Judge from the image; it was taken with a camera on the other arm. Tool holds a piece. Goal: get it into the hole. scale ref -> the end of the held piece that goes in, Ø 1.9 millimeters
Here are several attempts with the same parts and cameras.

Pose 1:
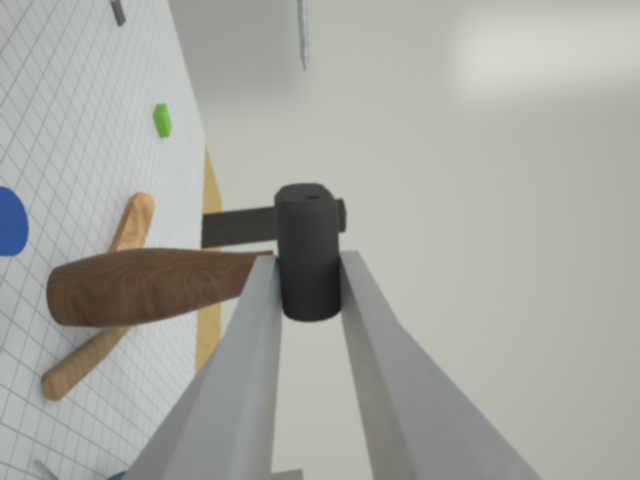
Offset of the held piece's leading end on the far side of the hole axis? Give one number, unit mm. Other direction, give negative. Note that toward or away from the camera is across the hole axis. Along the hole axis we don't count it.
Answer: 0.0
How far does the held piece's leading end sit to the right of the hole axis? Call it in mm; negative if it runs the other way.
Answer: 0.0
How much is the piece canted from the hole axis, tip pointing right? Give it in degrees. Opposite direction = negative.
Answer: 0
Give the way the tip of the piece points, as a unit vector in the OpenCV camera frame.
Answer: [0.05, 0.95, 0.30]

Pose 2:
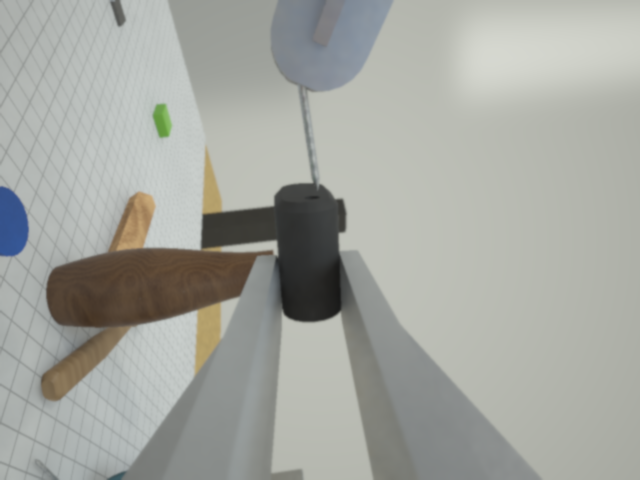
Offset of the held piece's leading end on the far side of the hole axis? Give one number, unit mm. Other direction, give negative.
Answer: 0.1
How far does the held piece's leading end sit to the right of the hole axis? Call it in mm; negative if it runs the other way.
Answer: 1.3
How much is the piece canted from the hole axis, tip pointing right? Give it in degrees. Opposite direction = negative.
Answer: 5
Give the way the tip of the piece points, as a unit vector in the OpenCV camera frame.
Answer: [0.14, 0.91, 0.40]

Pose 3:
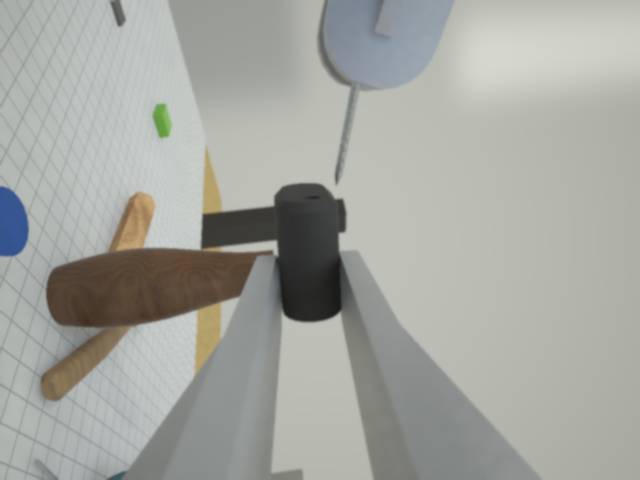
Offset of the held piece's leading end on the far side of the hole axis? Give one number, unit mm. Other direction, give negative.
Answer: 0.2
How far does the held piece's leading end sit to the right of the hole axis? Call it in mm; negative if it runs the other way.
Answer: 5.7
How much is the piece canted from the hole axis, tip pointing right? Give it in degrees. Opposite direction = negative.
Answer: -11
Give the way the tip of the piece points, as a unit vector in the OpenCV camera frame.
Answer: [-0.14, 0.77, 0.63]
